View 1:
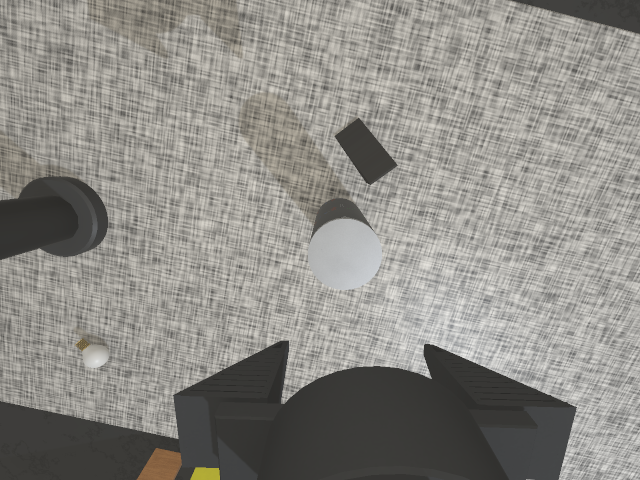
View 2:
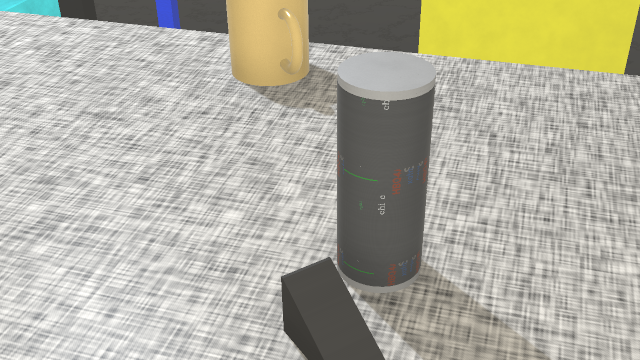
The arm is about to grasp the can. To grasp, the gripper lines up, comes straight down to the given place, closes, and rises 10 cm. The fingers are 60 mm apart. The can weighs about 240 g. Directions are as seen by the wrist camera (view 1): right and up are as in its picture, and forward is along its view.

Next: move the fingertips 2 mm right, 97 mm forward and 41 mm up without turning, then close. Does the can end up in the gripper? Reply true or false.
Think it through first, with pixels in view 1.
Open fingertips: (304, 248) and (383, 249)
Their height above the table: 118 mm
Way in: clear.
The fingers overlap it by 16 mm from their tips.
Width at the pads: 52 mm
Once gripped, the pads press on it head-on.
Weight: about 240 g
Center of mass: (341, 234), 3 mm horizontally from the middle of where it's gripped
The pads can hold that.
Answer: true
